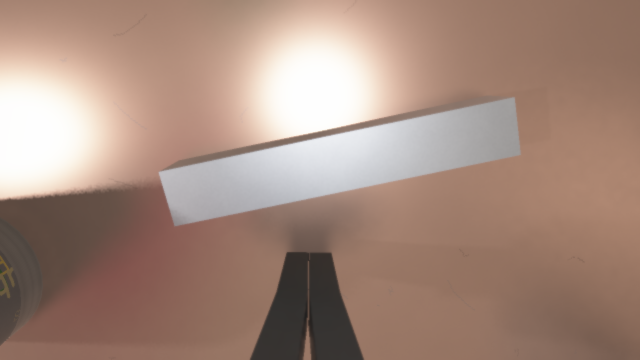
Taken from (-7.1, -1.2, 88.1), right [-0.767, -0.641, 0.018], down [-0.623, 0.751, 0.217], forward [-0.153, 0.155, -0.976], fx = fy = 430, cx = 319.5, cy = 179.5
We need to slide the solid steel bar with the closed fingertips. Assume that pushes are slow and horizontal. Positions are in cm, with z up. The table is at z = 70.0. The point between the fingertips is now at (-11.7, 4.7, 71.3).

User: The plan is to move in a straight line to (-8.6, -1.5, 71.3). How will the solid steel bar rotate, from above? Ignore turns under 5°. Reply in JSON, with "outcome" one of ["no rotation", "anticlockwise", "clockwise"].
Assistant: {"outcome": "clockwise"}

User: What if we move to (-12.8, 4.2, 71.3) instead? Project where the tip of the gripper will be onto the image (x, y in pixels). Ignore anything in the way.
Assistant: (337, 274)
